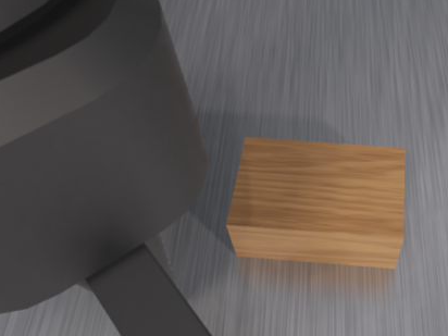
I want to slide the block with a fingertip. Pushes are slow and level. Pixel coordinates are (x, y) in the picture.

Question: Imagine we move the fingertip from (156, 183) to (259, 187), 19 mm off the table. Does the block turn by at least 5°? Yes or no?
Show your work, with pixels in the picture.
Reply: In the picture, it goes mostly right.
The center of mass is at (320, 202). Projected to the push's height, it's at (319, 191).
The push's line passes through the center of mass.
Pushing right, through the center of mass, slides it with almost no turn.
Answer: No
